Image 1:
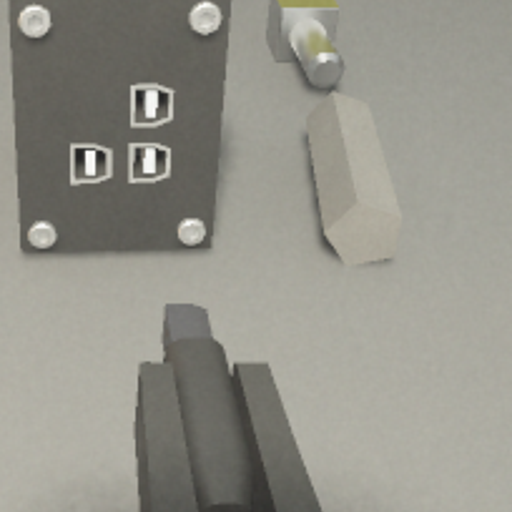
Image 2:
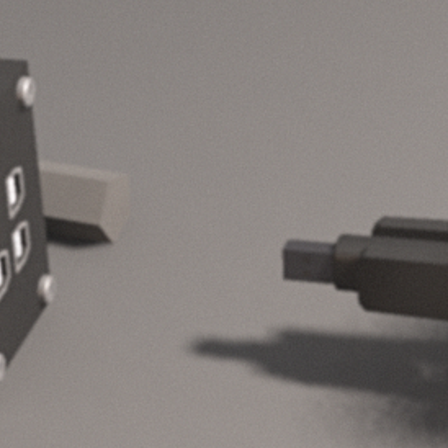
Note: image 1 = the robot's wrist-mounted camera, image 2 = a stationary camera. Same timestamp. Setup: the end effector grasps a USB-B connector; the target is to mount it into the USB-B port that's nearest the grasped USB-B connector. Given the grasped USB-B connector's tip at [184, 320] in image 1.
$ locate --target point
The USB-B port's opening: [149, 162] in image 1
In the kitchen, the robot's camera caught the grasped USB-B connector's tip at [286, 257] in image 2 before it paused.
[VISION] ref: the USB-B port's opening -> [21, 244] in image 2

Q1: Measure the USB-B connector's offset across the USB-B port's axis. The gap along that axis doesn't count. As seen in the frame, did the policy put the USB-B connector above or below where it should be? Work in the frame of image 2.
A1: Above
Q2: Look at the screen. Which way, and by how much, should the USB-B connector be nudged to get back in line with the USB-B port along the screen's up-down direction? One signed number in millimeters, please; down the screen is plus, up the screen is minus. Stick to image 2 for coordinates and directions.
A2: +2.6 mm
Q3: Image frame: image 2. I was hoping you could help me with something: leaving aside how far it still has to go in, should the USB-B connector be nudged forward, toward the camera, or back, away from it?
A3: back
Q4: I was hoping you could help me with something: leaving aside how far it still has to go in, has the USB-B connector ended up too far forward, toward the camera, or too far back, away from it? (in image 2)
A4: forward
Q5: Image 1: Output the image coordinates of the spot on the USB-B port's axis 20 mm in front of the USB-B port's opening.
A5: [158, 206]
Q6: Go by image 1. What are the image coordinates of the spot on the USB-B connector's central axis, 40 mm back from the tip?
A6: [217, 492]
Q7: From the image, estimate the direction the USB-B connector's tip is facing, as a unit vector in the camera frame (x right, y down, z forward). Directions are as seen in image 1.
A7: [-0.03, -0.55, 0.83]
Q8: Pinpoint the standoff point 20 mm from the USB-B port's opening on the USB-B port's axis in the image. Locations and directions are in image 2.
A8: [101, 251]
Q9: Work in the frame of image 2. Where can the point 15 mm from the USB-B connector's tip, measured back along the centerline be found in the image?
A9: [350, 263]
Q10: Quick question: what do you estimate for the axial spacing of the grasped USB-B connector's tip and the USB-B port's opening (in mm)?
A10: 64.7 mm
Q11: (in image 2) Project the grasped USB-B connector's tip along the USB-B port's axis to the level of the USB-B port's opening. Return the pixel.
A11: [20, 233]
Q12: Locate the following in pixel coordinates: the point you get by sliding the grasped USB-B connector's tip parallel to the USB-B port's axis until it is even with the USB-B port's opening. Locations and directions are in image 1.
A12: [150, 151]
